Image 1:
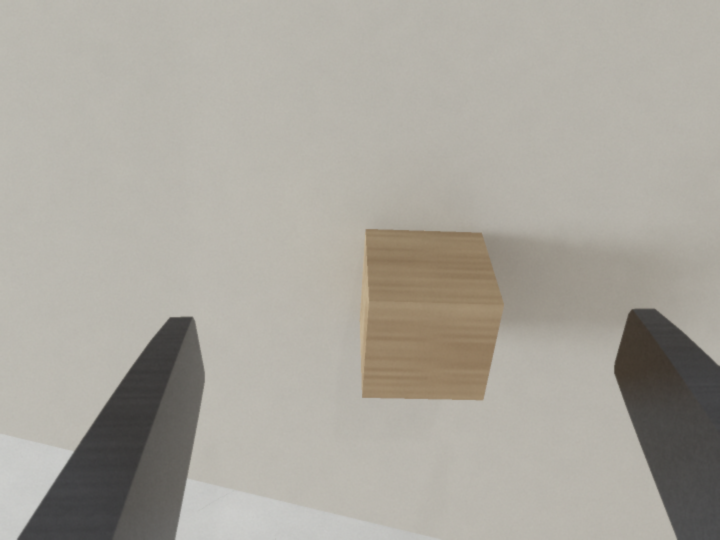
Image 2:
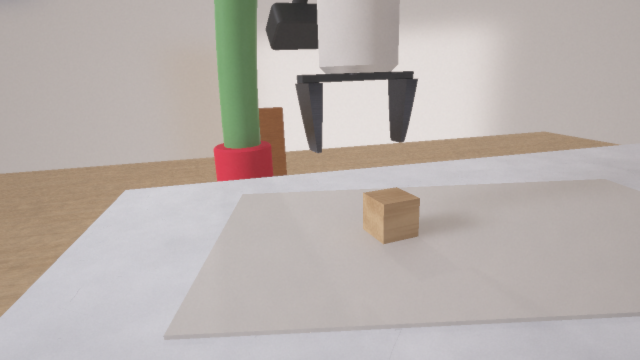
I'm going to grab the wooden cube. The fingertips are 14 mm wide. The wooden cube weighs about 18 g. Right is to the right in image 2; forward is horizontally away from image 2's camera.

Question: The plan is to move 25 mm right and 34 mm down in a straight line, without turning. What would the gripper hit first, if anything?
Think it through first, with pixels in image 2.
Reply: Path of the gripper's tip: (358, 146) to (388, 185)
Height above the table: 65 mm to 31 mm
Nothing is in the way.
Answer: Nothing
